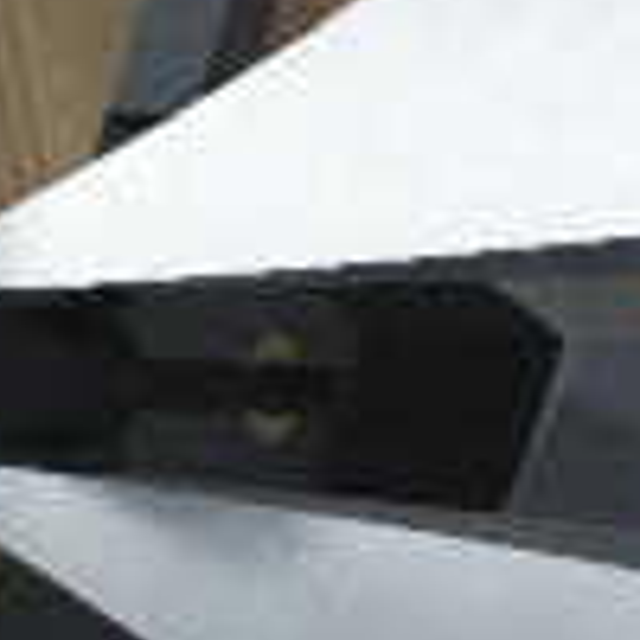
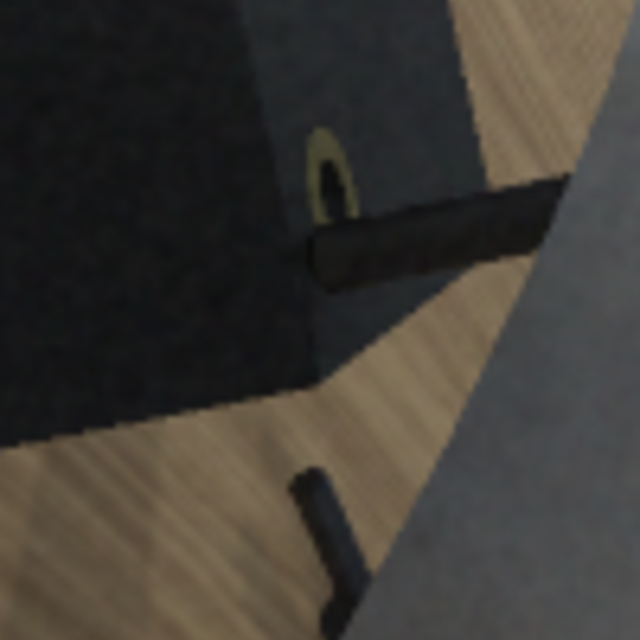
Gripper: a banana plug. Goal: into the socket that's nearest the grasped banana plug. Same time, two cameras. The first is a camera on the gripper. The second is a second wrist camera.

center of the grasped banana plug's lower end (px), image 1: [317, 390]
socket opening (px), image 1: [272, 388]
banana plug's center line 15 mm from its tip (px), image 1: [146, 383]
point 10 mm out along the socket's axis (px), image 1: [162, 383]
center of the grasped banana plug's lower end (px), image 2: [315, 261]
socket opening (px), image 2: [333, 197]
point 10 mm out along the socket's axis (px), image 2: [495, 164]
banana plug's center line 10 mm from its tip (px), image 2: [485, 226]
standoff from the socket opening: 0.2 mm
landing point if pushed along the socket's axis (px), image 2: [312, 261]
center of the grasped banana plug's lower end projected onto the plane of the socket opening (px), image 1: [319, 390]
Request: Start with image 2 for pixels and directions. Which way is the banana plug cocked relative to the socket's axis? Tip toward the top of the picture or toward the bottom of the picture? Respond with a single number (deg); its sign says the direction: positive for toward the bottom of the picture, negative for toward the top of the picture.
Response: 0
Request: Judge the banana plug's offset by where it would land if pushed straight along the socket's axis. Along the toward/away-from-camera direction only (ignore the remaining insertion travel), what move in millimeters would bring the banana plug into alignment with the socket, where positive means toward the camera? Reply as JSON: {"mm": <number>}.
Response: {"mm": -5.8}
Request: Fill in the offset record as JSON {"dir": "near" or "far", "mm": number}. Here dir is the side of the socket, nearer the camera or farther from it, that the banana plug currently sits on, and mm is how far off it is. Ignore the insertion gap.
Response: {"dir": "near", "mm": 5.8}
